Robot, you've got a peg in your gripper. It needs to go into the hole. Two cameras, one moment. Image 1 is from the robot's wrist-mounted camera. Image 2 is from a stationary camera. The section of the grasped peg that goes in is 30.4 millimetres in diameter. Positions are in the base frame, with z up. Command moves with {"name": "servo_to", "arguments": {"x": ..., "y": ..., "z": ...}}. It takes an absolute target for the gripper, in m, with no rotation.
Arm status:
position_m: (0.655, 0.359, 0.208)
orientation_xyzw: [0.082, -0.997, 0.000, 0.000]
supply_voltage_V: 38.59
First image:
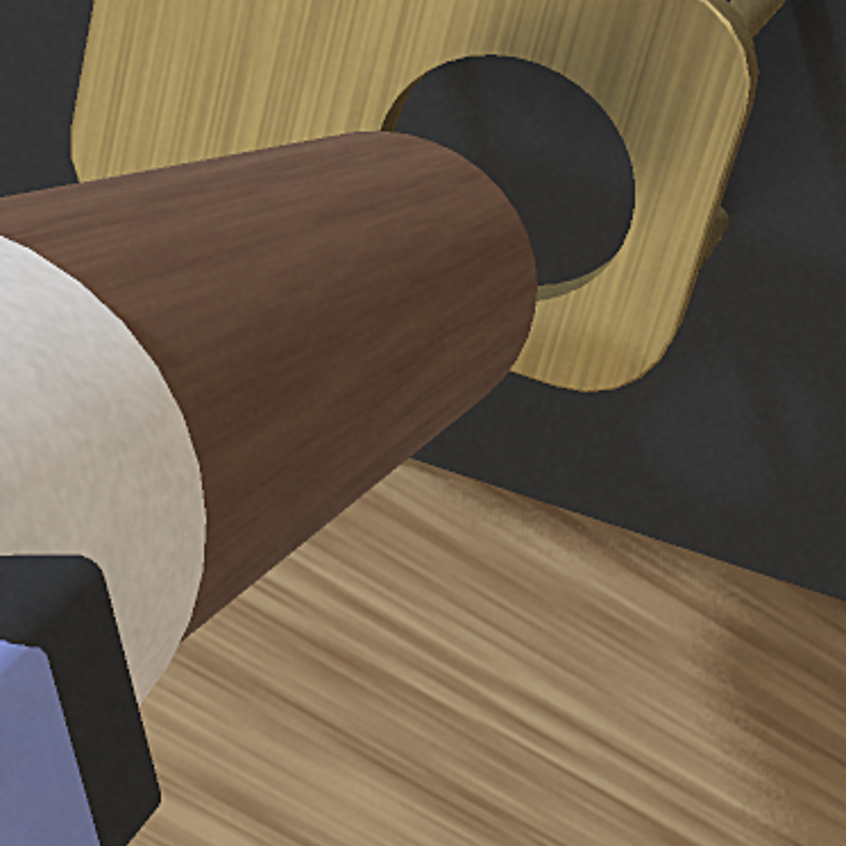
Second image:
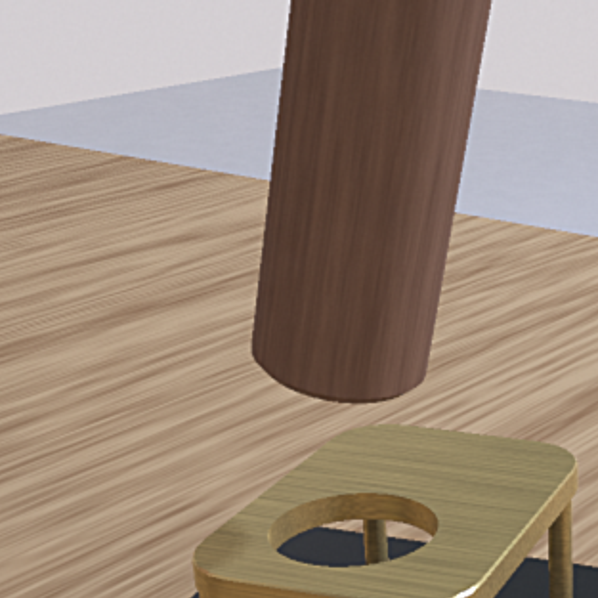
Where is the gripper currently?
(0.655, 0.359, 0.208)
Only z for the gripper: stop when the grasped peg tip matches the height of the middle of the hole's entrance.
{"name": "servo_to", "arguments": {"x": 0.655, "y": 0.359, "z": 0.178}}
